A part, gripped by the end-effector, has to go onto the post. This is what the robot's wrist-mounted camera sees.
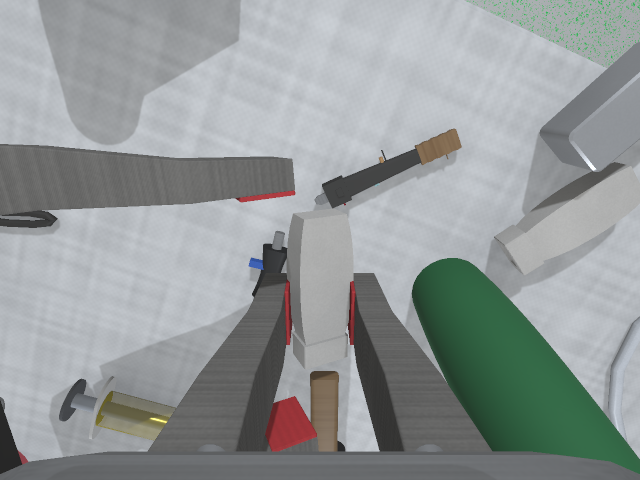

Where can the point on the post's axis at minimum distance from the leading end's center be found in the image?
(324, 351)

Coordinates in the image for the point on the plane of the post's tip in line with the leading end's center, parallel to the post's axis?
(320, 379)

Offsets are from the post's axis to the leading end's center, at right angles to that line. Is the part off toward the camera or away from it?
toward

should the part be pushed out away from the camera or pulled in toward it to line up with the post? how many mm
pushed out away from the camera, 2.5 mm

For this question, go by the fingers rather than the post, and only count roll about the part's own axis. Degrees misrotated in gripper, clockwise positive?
-26°

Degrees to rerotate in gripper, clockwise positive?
+26°

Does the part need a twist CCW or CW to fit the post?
It needs a 26° twist CW.

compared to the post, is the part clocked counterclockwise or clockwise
counterclockwise

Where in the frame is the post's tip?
(324, 375)

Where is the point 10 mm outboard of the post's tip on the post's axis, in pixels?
(324, 354)

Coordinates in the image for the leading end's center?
(320, 355)

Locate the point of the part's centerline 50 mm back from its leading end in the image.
(319, 232)

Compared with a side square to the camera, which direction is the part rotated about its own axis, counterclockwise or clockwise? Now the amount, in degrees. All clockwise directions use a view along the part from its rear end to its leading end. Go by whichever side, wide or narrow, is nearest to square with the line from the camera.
Counterclockwise, 26°

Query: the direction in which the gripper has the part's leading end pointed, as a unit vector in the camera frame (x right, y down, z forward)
[0.00, 0.95, 0.31]

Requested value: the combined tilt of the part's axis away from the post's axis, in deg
2°
